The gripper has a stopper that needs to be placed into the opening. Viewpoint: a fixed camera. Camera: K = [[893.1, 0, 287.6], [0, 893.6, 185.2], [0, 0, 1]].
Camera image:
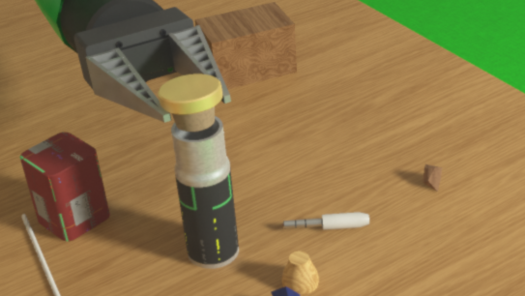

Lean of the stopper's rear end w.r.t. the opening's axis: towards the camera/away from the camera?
Away

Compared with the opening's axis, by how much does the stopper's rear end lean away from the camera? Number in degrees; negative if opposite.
6.1

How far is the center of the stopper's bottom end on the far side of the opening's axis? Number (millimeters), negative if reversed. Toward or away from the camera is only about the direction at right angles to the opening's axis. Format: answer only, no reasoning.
1.3

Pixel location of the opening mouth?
[197, 127]

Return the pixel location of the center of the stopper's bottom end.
[195, 122]

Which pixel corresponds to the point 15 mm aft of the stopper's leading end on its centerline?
[191, 102]

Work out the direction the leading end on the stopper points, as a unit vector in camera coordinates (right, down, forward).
[0.10, 0.84, 0.53]

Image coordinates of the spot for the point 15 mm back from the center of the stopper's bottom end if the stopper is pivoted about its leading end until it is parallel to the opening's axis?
[192, 103]

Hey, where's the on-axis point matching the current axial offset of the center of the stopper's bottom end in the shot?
[196, 123]

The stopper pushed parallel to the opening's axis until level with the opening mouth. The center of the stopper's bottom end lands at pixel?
[196, 126]

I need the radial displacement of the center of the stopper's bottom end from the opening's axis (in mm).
1.4

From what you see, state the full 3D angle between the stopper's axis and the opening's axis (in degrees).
6.5
